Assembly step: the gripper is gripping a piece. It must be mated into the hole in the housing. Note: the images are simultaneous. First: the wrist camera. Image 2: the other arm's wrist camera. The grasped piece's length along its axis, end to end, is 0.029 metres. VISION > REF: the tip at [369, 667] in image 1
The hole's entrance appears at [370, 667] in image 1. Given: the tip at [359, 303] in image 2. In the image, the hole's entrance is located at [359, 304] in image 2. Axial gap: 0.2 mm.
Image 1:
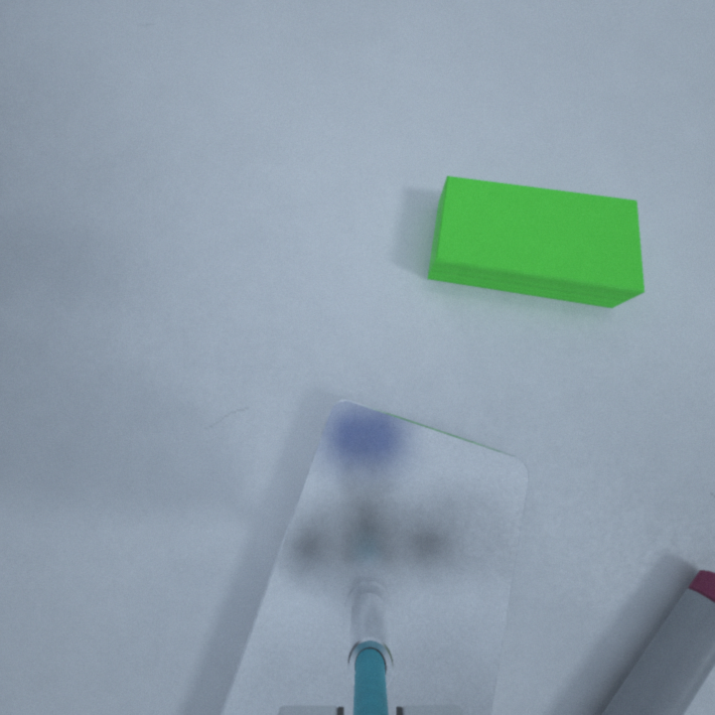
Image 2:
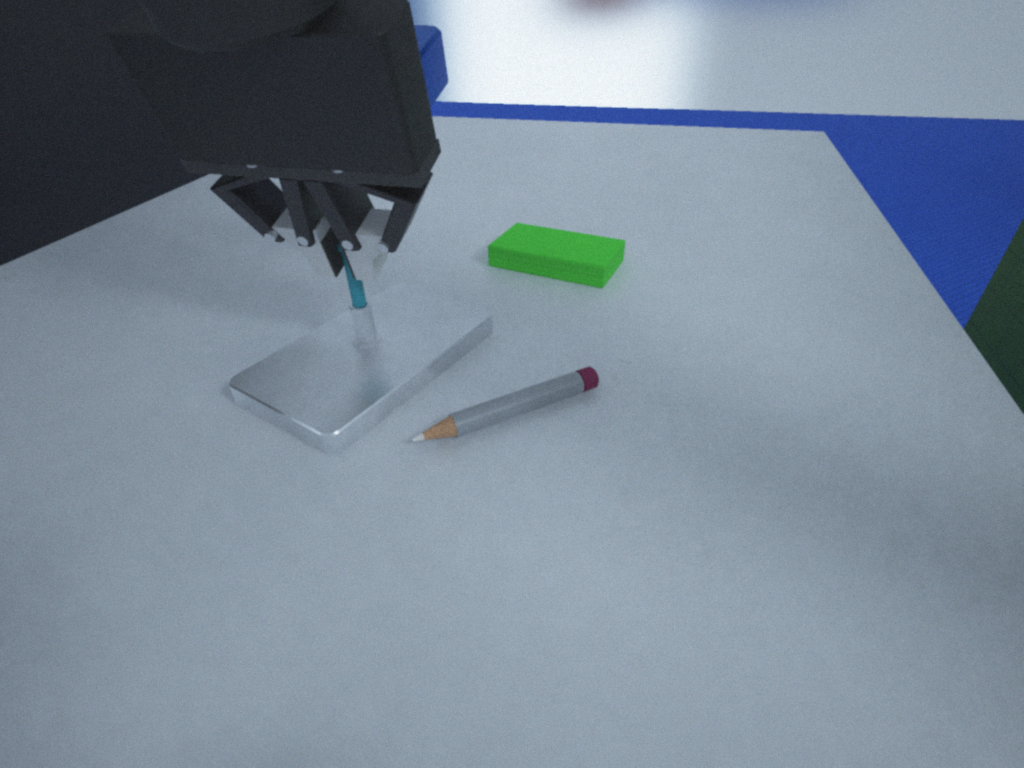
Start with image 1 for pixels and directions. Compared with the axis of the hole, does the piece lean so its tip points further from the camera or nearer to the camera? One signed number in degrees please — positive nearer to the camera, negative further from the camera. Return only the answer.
0

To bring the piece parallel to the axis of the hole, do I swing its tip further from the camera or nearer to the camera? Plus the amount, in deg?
0 deg
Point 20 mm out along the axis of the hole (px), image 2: [351, 264]
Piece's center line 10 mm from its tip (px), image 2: [355, 284]
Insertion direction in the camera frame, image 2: [0.02, 0.81, 0.59]
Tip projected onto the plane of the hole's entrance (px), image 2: [359, 304]
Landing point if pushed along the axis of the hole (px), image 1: [369, 666]

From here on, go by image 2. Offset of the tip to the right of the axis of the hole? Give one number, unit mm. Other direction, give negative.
-0.1
